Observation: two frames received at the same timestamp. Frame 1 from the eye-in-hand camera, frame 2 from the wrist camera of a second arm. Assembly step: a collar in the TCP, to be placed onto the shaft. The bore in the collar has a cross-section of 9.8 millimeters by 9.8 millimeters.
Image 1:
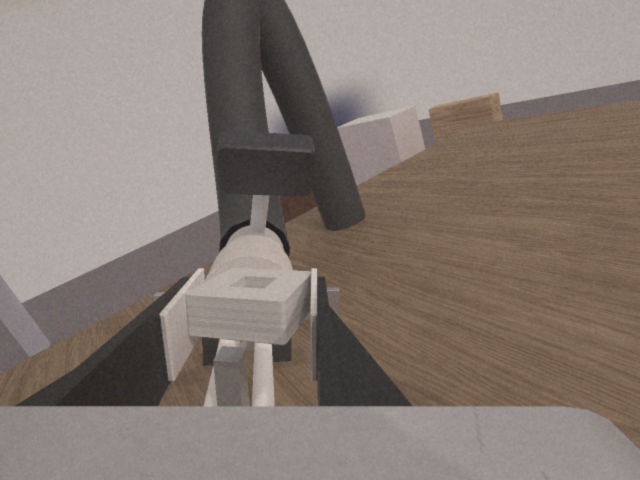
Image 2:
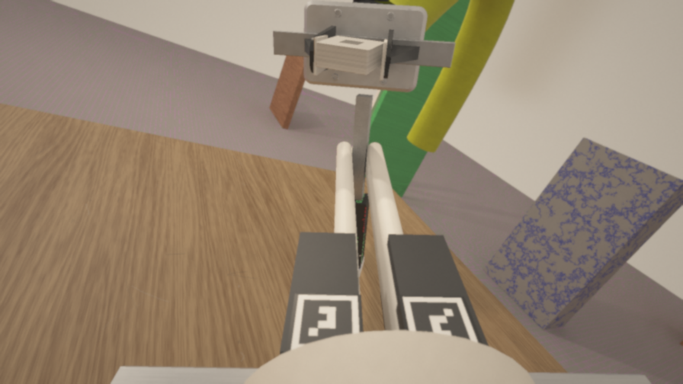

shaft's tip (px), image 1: (230, 353)
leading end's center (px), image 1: (256, 319)
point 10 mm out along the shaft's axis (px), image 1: (227, 323)
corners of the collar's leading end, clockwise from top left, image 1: (186, 336), (234, 300), (314, 306), (285, 346)
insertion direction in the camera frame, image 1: [-0.01, 0.95, 0.31]
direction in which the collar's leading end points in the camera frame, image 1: [0.02, 0.98, 0.19]
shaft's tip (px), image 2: (364, 95)
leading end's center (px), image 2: (349, 65)
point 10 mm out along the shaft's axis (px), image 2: (366, 74)
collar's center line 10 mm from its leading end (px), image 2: (351, 44)
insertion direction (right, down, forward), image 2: [-0.05, 0.89, 0.44]
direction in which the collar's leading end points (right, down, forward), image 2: [-0.07, 0.83, 0.55]
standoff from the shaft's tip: 13 mm
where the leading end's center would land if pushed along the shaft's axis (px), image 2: (348, 93)
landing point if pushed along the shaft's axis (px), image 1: (257, 361)
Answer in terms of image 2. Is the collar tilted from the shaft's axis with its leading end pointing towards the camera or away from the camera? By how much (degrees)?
away, 7.2 degrees
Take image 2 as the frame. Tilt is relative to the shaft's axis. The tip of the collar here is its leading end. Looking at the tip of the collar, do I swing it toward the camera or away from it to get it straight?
Toward
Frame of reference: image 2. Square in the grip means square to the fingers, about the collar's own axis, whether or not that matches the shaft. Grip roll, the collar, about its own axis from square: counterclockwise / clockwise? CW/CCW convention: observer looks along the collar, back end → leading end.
clockwise
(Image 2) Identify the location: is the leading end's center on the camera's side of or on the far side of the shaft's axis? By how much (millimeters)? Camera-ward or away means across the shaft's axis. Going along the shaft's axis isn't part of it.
far side, 4 mm
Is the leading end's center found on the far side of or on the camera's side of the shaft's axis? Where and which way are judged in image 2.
far side
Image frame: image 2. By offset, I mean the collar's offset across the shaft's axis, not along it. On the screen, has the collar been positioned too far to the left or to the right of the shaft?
It has been positioned too far to the left.
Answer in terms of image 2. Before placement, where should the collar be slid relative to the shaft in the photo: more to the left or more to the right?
It should be slid more to the right.
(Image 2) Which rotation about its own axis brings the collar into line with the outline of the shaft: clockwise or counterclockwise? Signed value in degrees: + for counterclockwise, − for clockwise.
8.4
